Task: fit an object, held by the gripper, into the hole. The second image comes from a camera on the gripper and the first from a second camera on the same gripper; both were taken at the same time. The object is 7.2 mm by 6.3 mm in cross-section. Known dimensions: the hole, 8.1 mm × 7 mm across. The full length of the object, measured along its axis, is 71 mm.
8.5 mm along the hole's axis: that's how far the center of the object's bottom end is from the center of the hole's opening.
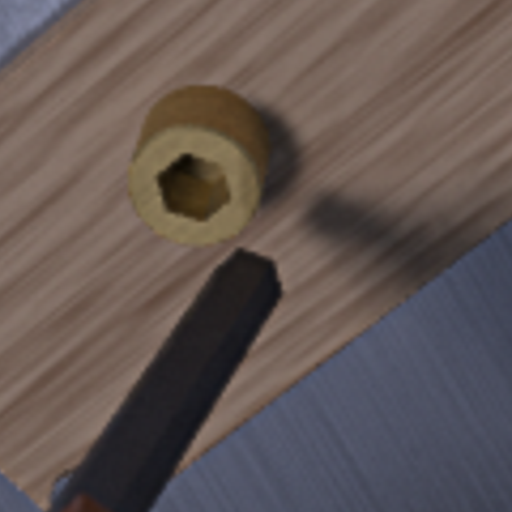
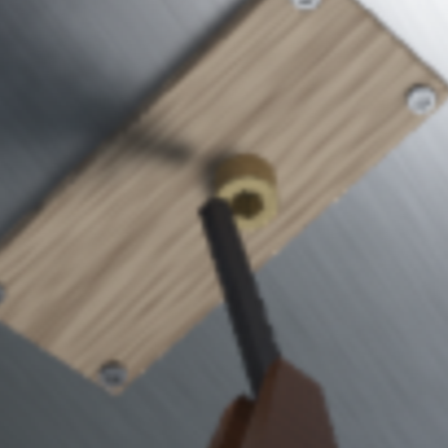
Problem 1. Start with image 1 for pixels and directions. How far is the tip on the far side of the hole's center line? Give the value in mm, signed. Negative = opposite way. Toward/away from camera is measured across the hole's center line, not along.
4
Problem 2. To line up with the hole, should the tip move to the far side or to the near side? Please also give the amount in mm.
Near side, 4 mm
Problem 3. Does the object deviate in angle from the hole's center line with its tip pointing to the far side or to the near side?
Far side
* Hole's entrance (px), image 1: (193, 187)
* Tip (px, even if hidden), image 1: (250, 279)
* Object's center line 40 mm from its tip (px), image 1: (114, 488)
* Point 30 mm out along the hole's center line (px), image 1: (152, 349)
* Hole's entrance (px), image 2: (246, 204)
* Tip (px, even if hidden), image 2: (214, 209)
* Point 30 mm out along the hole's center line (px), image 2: (252, 293)
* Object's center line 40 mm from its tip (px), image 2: (259, 349)
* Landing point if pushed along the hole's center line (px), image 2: (214, 186)
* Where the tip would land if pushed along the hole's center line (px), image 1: (258, 235)
